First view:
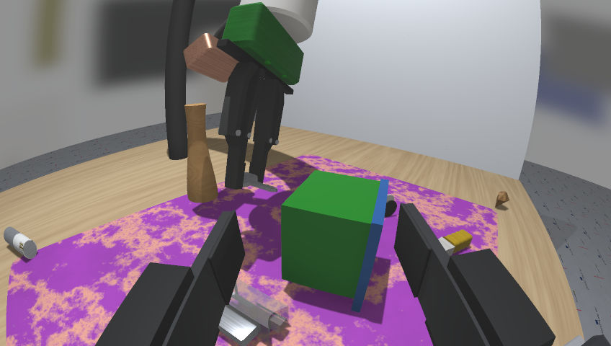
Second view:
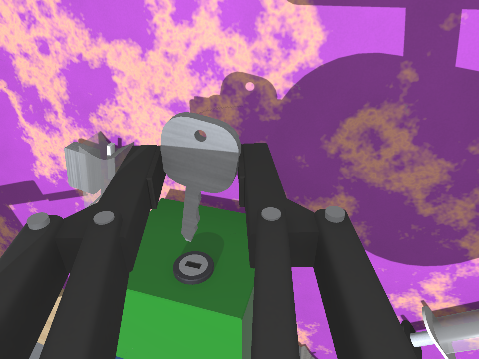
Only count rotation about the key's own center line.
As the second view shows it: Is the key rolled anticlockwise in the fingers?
No
